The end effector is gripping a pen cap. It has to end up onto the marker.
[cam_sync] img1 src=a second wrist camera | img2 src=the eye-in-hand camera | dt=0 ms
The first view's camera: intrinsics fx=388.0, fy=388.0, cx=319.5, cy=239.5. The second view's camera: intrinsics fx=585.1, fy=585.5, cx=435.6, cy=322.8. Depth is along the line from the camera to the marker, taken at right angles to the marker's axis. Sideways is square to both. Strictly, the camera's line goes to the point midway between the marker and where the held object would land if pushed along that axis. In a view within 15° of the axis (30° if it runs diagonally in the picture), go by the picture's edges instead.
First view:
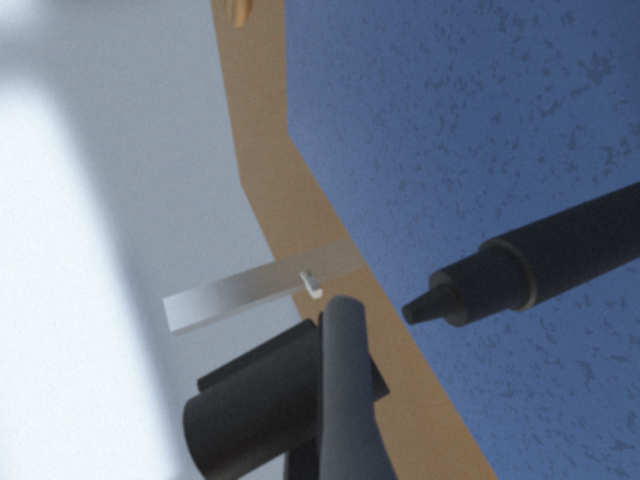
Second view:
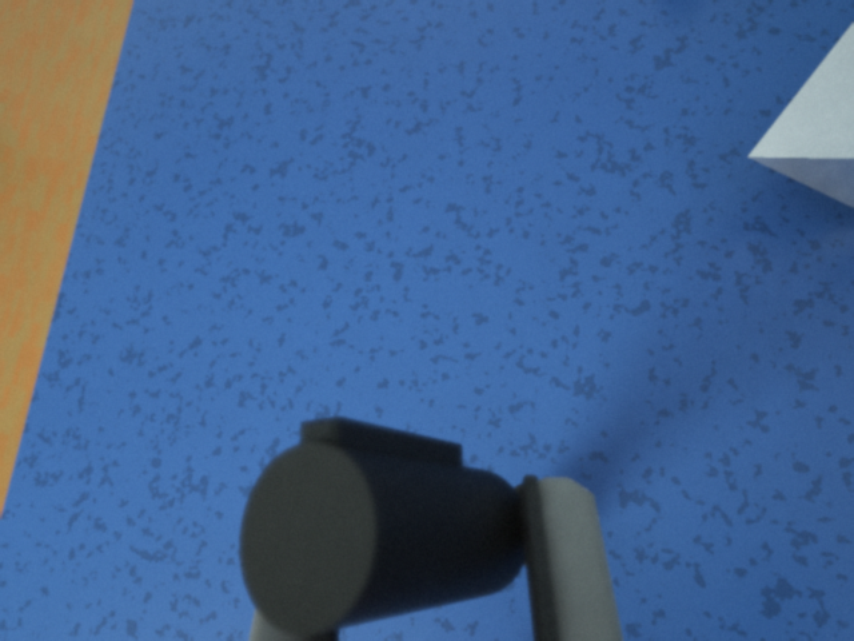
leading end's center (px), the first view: [368, 350]
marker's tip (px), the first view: [407, 315]
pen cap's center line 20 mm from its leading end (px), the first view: [266, 407]
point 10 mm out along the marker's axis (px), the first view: [354, 338]
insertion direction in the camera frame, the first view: [0.91, -0.30, 0.28]
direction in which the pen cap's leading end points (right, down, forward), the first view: [0.87, -0.48, 0.02]
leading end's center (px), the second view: [475, 530]
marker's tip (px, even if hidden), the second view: [526, 523]
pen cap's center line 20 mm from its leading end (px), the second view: [382, 532]
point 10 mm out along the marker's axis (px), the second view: [519, 523]
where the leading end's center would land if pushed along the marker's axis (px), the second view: [483, 530]
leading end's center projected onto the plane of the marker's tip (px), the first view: [402, 335]
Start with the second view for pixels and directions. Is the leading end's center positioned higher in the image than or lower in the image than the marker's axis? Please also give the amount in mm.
0.8 mm lower
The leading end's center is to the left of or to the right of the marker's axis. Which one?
left
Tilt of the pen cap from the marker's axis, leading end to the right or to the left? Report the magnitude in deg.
18 deg right
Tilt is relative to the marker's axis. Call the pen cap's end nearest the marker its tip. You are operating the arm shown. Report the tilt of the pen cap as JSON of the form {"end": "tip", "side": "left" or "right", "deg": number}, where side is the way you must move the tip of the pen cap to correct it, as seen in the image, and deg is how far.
{"end": "tip", "side": "left", "deg": 18}
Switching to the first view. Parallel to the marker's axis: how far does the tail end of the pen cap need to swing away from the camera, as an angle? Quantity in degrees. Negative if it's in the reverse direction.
-17
